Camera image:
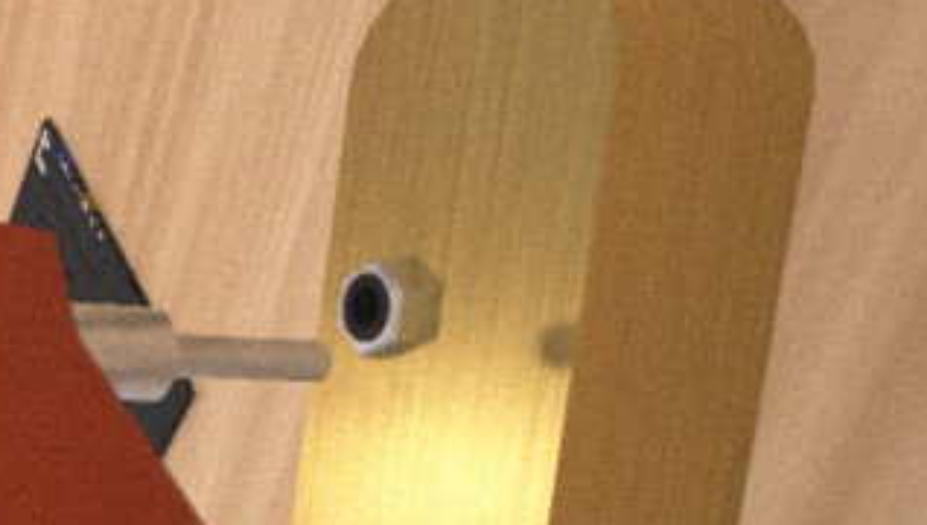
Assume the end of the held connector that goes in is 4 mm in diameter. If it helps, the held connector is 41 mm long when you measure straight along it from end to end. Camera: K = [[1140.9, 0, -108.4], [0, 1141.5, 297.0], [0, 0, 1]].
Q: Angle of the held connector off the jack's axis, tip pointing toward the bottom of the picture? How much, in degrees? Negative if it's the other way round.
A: 0

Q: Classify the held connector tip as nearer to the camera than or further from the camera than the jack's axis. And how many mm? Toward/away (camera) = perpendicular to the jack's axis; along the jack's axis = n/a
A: 6.5 mm nearer
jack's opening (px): (365, 307)
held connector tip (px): (322, 361)
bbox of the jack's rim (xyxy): [351, 286, 380, 328]
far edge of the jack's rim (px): (351, 307)
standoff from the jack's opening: 9.7 mm
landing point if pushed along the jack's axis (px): (407, 365)
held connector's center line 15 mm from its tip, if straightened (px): (183, 355)
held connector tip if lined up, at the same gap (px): (284, 302)
